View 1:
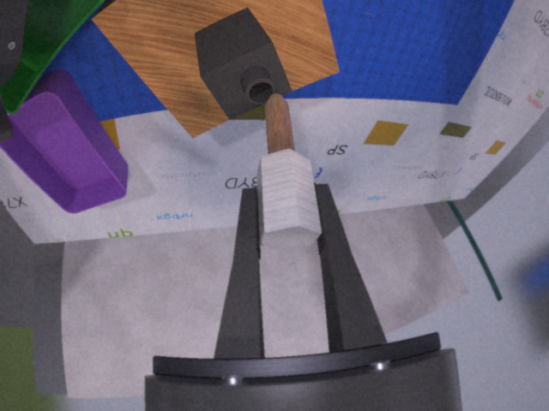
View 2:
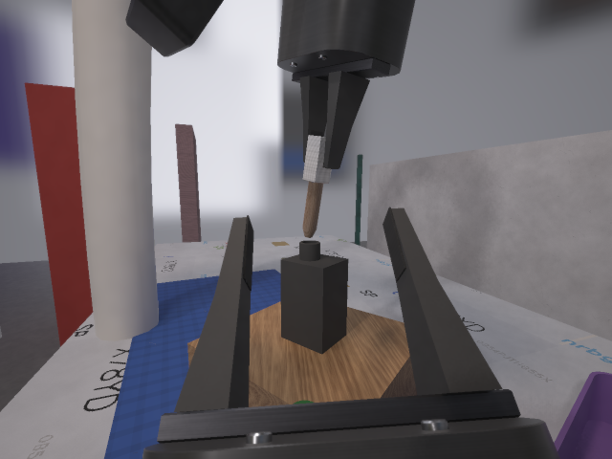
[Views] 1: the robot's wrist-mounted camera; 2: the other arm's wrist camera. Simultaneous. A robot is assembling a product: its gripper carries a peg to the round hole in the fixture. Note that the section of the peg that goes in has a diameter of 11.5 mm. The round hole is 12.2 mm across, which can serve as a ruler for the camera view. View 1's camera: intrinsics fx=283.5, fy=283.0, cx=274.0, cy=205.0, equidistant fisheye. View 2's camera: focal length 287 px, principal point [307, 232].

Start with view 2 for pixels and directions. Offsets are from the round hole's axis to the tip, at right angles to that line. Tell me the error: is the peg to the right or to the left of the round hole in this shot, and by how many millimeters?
To the left, 1.3 millimeters
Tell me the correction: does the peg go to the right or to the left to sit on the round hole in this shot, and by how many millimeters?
To the right, 1.3 millimeters
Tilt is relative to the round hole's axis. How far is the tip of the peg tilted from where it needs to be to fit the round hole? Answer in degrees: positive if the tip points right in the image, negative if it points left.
-7.4°
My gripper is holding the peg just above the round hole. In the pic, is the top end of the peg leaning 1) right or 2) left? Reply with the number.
1
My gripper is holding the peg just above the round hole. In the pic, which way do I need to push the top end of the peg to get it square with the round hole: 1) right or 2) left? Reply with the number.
2
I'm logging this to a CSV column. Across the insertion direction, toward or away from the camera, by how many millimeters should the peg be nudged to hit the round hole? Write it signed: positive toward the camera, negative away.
7.3
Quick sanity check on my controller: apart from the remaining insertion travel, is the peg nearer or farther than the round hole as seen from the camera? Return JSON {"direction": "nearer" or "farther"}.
{"direction": "farther"}
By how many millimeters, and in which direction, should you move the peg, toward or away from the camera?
7.3 mm toward the camera
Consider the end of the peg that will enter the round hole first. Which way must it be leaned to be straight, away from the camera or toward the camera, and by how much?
Toward the camera, 9.4°
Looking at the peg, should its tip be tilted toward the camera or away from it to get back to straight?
toward
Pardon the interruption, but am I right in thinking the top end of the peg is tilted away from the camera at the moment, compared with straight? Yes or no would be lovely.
No
